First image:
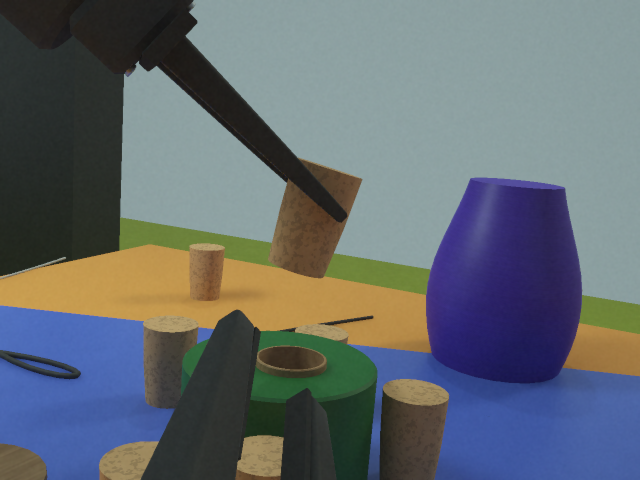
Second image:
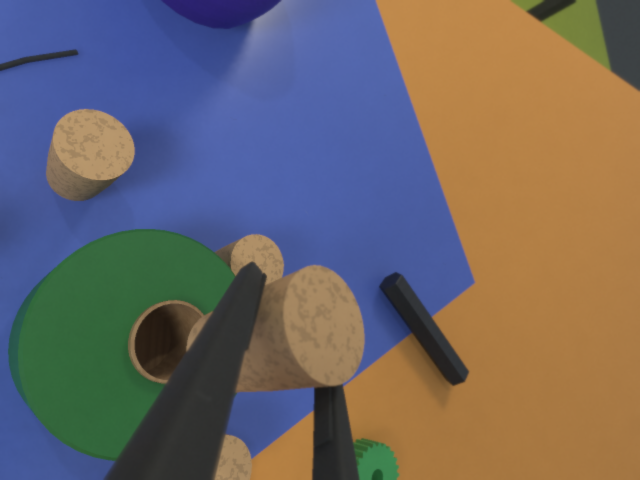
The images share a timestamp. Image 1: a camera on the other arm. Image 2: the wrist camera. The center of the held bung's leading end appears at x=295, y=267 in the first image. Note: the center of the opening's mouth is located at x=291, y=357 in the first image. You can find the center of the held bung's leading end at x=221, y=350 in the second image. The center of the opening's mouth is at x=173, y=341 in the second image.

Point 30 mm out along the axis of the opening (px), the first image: x=296, y=292
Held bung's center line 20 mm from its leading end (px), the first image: x=310, y=224
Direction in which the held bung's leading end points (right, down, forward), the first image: [-0.31, 0.94, 0.12]
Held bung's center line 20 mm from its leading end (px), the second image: x=262, y=339
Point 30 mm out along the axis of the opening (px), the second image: x=204, y=341
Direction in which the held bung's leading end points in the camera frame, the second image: [-0.73, 0.31, 0.60]
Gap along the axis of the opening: 41.7 mm
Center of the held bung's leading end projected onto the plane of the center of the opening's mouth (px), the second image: x=175, y=348
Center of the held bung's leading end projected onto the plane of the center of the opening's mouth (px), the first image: x=289, y=359
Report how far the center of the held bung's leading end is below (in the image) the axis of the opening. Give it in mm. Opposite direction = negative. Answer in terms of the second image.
2.9
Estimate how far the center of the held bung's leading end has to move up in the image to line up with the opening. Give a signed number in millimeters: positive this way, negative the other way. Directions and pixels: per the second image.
2.9
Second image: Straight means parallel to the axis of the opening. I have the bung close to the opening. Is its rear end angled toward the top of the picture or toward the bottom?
Top
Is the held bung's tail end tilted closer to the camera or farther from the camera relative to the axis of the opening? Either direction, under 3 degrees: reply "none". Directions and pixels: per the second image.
Farther
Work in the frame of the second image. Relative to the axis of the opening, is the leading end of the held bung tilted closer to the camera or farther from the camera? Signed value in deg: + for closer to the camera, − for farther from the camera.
9.6
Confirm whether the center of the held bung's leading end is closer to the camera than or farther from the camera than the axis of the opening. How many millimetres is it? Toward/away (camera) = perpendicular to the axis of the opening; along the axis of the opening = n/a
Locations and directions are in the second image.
1.0 mm farther
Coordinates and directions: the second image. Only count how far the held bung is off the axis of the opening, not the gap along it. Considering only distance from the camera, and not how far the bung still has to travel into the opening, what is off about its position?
It is too far from the camera
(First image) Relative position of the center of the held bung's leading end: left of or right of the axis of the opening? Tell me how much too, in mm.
0.9 mm left
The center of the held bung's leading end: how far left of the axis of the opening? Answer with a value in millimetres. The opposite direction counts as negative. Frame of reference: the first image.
0.9
